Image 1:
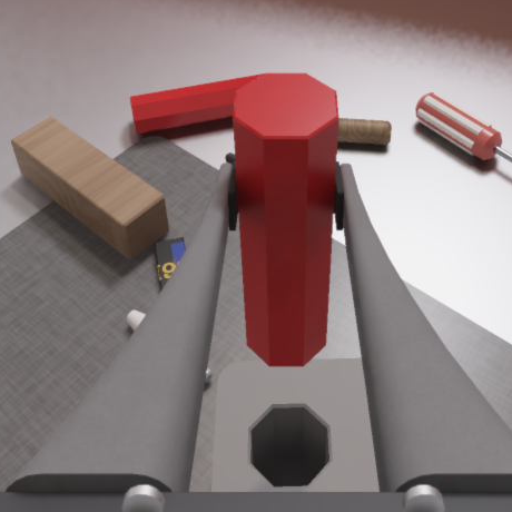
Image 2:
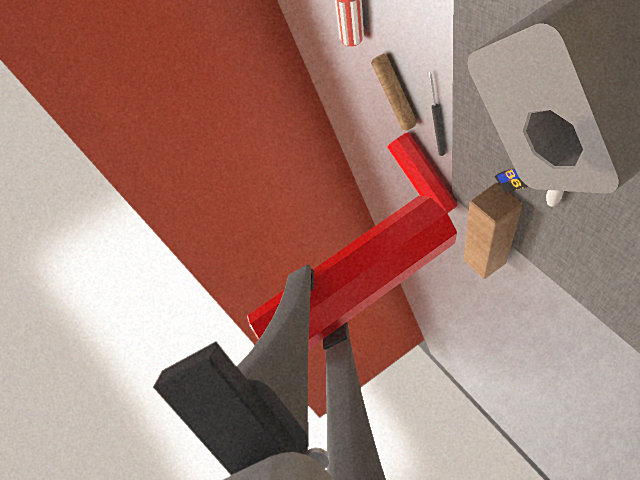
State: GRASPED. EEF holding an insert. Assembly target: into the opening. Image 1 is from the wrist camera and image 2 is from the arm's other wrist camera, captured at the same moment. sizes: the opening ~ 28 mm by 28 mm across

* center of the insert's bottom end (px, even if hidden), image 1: (286, 331)
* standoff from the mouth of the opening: 62.1 mm
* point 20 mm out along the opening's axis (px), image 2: (517, 164)
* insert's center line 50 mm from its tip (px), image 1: (286, 224)
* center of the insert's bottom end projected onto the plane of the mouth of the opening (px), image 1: (286, 430)
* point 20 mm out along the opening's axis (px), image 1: (289, 415)
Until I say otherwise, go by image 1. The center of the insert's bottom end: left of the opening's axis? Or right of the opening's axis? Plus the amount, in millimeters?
left, 1.0 mm
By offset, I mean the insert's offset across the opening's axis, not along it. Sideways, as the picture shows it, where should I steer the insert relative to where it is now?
Further right
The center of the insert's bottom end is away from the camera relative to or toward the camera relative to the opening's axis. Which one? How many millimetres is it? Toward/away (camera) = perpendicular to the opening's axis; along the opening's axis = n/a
away, 4.8 mm
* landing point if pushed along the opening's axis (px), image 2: (544, 142)
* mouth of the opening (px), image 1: (289, 444)
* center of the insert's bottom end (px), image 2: (437, 218)
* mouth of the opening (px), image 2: (551, 140)
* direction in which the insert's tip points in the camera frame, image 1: [0.00, 0.79, 0.61]
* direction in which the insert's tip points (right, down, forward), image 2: [0.82, -0.56, 0.12]
